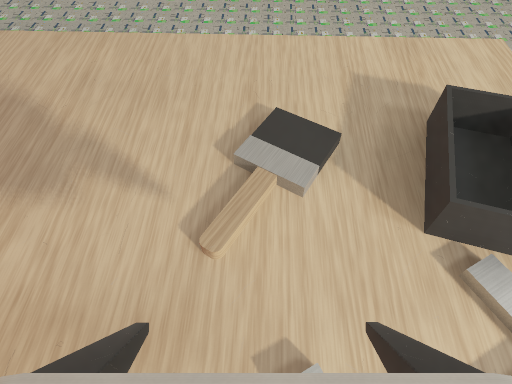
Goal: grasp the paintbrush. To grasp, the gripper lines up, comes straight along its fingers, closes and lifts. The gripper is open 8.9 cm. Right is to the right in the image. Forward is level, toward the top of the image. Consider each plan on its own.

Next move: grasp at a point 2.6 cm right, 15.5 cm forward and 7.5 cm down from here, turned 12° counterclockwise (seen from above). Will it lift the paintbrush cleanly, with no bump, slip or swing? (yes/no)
no

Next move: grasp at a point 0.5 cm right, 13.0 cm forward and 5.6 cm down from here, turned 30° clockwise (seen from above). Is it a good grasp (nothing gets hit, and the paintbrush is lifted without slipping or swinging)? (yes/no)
no

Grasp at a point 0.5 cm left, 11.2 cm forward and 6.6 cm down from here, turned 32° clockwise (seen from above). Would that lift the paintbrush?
Yes.
